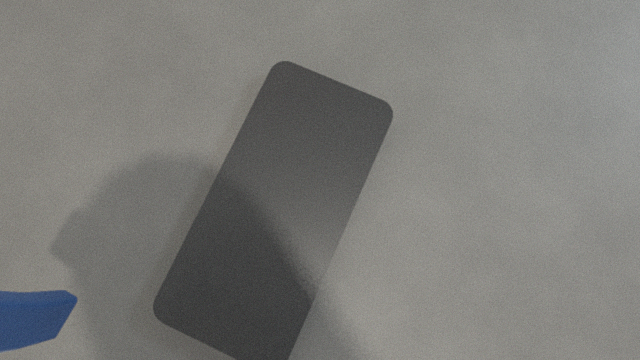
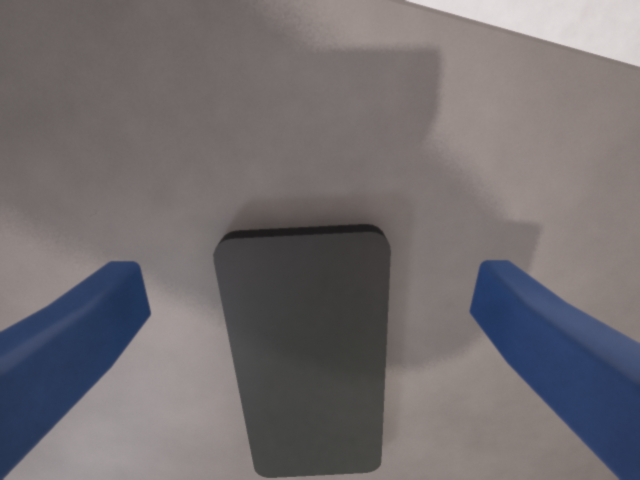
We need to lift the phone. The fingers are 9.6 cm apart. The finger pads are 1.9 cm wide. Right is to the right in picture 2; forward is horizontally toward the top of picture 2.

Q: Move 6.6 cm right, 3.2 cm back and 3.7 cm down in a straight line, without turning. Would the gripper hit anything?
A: No
